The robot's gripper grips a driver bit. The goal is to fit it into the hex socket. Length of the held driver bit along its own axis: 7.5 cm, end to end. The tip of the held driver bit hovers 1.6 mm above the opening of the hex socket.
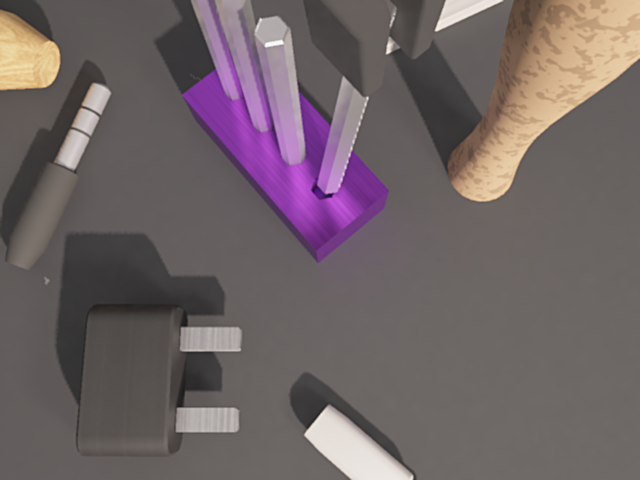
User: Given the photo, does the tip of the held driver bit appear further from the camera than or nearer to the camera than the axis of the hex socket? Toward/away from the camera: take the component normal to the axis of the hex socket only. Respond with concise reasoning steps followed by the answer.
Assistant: Tip at [329, 183], hex socket at [323, 188]
Gap along the axis ≈ 1.6 mm
Pushed straight in, it lands at [329, 185]
Its miss has a component of 2.3 px further from the camera
Scale that way ≈ 3.37 px/mm
Offset = 2.3 / 3.37 = 0.7 mm
Final answer: Further

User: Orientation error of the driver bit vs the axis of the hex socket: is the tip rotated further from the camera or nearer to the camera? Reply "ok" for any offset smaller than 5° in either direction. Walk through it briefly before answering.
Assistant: If it were straight, the driver bit would be seen about 18° from end-on
It's seen about 25° from end-on
Its rear end leans 25 - 18 = 7° further from the camera, so its tip points nearer to the camera
Final answer: Nearer

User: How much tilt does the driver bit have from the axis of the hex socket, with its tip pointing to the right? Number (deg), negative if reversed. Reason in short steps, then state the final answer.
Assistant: Tip at [329, 183]
30 mm back along its center line: [343, 132]
If it were straight, that would be at [327, 144]
The difference has a component of 16.2 px to the right
At about 4.21 px/mm, that's 16.2 / 4.21 = 3.8 mm
Its rear end leans asin(3.8 / 30) = 7° that way, so its tip points to the left
Final answer: -7

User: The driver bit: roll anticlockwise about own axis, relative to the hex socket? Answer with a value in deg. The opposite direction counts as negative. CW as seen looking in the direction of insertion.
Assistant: 0

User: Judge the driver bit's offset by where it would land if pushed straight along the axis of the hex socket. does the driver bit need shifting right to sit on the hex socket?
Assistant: no

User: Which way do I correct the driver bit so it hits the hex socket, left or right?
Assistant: left
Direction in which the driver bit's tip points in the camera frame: [-0.10, 0.33, 0.94]
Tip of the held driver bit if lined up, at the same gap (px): [323, 186]
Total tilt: 10°
